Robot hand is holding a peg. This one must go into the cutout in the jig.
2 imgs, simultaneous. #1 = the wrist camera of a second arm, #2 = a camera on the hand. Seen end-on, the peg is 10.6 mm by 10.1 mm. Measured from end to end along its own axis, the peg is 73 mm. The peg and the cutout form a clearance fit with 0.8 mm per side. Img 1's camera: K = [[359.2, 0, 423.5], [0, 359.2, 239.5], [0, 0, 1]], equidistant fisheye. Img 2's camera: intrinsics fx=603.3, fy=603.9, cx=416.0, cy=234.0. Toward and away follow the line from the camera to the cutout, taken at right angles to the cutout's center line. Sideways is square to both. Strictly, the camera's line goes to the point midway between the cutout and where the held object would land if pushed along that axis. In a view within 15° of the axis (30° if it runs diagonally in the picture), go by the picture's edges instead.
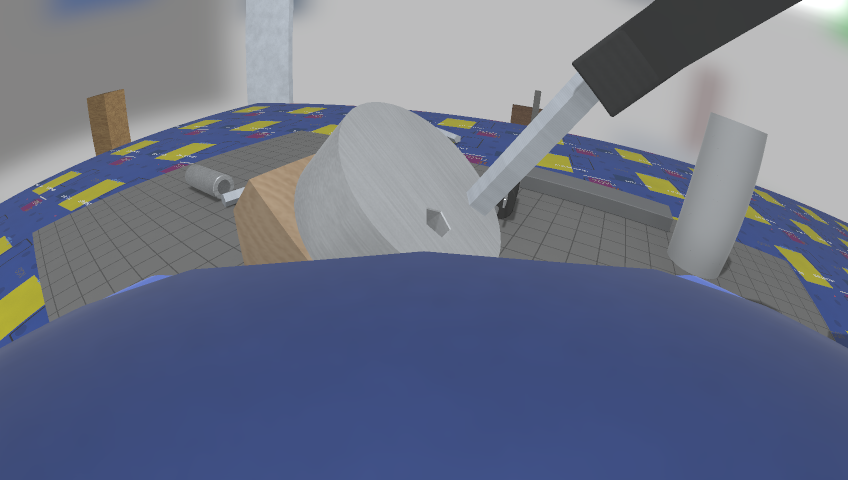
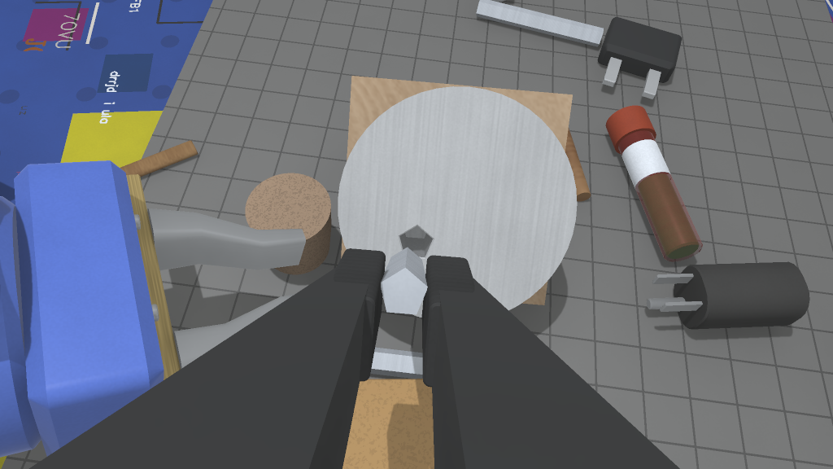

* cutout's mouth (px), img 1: (437, 221)
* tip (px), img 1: (478, 203)
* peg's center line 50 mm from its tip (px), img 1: (581, 95)
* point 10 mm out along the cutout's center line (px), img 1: (456, 208)
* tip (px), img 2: (406, 263)
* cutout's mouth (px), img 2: (415, 243)
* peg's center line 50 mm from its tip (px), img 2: (404, 280)
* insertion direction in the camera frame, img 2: [0.00, -0.21, 0.98]
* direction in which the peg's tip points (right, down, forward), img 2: [-0.01, -0.04, 1.00]
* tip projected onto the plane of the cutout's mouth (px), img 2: (407, 249)
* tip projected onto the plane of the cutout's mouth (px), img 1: (439, 230)
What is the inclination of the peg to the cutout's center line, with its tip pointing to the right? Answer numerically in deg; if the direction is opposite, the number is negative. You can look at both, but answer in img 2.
-0.7
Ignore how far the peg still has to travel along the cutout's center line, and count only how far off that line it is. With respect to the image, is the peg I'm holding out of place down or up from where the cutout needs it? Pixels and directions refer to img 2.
down
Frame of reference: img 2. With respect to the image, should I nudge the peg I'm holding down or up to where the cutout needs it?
up
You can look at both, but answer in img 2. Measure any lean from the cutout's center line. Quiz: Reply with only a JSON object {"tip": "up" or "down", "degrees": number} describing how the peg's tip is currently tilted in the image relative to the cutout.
{"tip": "down", "degrees": 9.9}
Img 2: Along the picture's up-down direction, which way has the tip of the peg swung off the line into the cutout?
Downward
